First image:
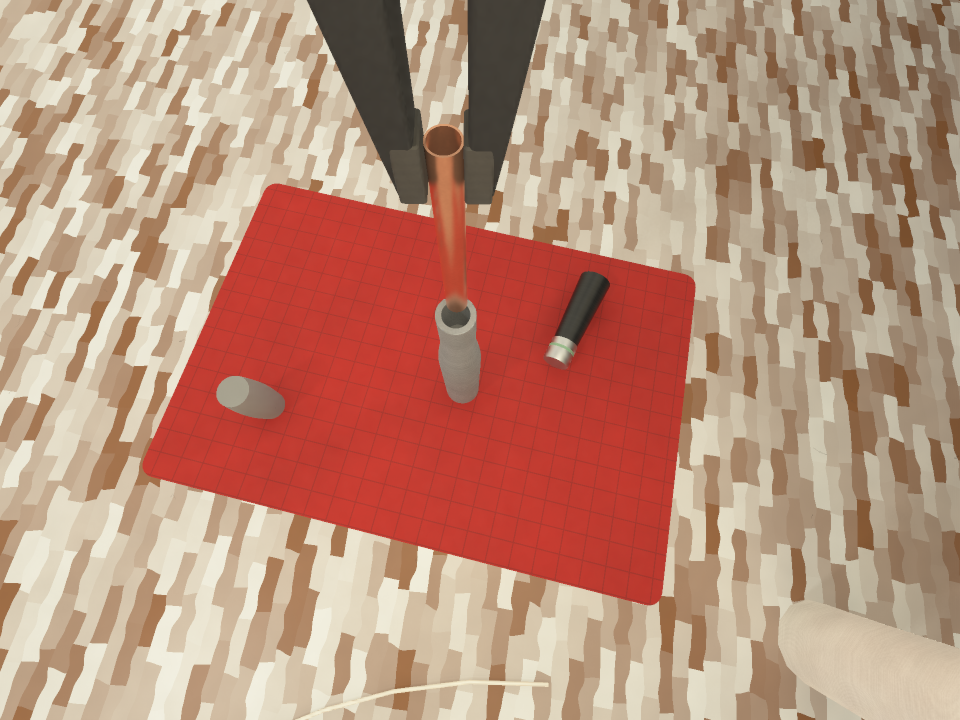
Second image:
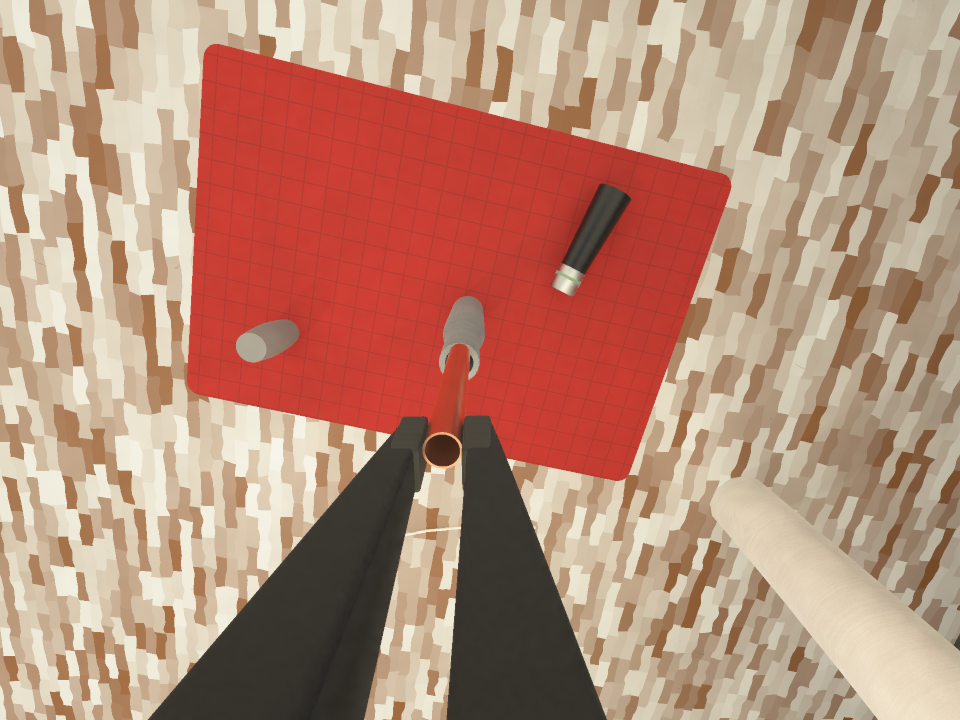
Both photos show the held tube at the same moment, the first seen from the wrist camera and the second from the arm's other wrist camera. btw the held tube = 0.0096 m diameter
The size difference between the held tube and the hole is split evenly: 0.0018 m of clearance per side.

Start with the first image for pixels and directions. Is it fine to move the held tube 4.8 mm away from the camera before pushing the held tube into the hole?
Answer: Not yet. That move goes the wrong way. Move the held tube 4.8 mm towards the camera. Then slide it straight in.
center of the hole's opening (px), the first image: (455, 314)
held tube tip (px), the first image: (456, 302)
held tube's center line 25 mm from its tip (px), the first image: (454, 276)
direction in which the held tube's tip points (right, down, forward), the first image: [-0.02, 0.27, 0.96]
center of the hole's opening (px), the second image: (459, 362)
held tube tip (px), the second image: (459, 353)
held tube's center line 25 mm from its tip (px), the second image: (456, 369)
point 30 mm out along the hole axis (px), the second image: (455, 383)
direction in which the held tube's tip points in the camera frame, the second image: [0.00, -0.26, 0.97]
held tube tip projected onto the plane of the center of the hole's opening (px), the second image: (459, 352)
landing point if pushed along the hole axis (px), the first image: (456, 304)
